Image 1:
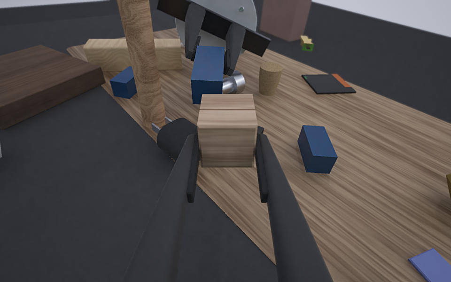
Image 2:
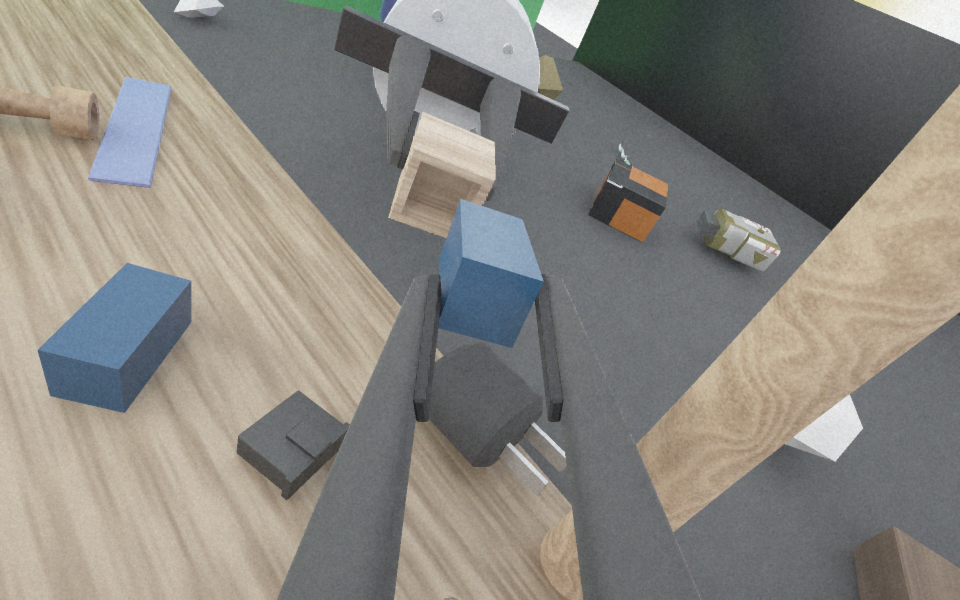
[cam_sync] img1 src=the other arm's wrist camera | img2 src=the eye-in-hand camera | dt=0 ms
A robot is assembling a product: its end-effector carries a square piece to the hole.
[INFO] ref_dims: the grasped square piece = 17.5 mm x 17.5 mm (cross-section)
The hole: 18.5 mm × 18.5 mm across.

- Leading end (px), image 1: (206, 93)
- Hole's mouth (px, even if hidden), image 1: (227, 114)
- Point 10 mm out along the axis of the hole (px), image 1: (227, 104)
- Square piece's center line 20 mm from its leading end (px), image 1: (209, 72)
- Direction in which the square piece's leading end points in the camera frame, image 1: [-0.02, 0.78, -0.63]
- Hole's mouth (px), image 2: (440, 199)
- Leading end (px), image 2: (480, 238)
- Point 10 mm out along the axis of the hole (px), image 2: (437, 217)
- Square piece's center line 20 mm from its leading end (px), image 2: (484, 271)
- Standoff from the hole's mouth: 17.7 mm
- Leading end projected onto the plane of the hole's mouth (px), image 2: (481, 205)
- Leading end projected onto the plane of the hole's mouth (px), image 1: (204, 109)
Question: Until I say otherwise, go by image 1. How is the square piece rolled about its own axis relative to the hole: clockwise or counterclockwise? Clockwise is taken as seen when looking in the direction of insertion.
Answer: Counterclockwise
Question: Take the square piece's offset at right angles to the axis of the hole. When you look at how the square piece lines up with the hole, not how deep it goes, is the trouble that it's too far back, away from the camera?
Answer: No
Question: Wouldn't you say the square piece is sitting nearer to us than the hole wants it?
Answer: Yes
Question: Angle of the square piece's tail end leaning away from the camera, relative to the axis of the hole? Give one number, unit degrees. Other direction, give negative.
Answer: -11
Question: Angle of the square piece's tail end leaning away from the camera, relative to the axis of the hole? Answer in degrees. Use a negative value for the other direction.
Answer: -11
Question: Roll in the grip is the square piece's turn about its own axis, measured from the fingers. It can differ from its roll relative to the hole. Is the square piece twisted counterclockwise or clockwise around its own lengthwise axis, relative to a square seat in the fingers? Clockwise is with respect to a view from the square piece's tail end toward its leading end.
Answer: Clockwise
